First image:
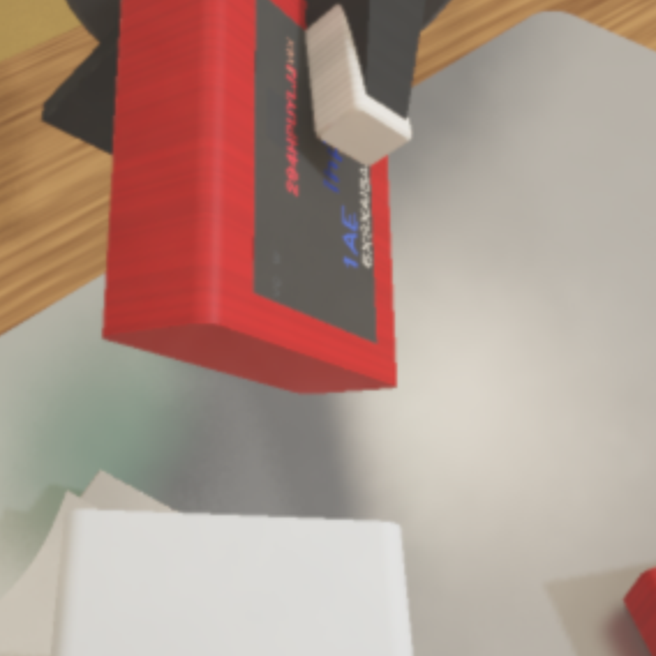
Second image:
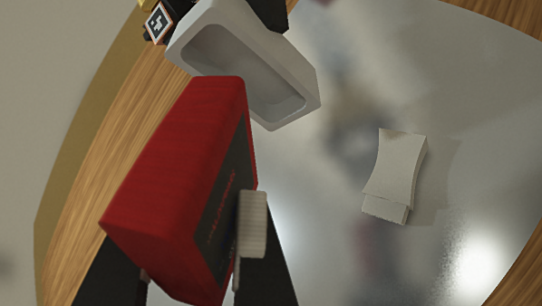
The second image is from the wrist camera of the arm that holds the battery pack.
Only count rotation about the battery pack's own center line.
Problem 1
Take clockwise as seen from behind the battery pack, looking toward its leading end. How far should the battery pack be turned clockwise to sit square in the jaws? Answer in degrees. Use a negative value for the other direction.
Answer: 13

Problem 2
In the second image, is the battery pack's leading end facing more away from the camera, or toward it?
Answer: Away
